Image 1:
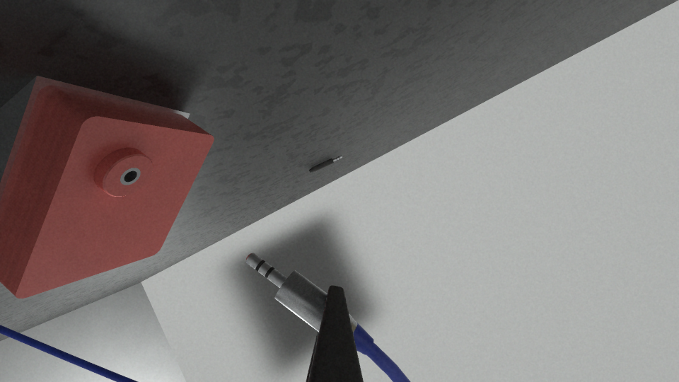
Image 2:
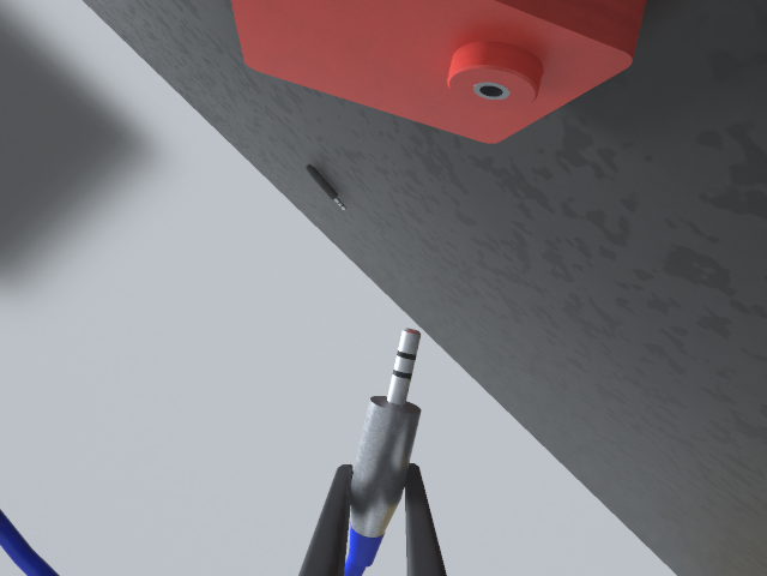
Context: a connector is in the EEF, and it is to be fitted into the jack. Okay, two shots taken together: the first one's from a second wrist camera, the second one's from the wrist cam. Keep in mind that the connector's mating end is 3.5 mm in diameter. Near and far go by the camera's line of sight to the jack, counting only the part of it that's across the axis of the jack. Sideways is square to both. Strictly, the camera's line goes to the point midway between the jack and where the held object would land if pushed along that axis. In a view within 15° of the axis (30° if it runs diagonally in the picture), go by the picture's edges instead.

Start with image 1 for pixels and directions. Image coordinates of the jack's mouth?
(130, 176)

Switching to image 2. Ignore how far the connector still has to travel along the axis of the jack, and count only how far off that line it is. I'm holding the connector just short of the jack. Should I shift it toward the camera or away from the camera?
I should shift it toward the camera.

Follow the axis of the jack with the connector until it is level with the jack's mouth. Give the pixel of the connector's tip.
(463, 101)

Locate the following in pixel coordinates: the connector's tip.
(412, 329)

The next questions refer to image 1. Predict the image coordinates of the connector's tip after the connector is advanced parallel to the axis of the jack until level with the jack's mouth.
(148, 181)

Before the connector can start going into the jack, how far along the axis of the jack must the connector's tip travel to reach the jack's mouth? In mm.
42.3 mm

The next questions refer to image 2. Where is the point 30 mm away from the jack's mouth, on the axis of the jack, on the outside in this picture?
(451, 266)

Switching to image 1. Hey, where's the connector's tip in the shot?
(248, 256)

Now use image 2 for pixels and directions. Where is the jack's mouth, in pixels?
(491, 91)

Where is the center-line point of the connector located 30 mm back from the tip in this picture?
(376, 489)

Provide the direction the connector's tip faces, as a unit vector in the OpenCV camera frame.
[0.22, -0.98, -0.02]

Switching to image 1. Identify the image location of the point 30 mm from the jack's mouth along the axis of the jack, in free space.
(205, 232)

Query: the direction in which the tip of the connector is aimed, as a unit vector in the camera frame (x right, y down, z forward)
[-0.82, -0.54, 0.17]

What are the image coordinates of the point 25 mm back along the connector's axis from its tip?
(315, 307)

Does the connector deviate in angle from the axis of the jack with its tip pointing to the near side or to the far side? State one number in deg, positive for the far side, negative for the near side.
0
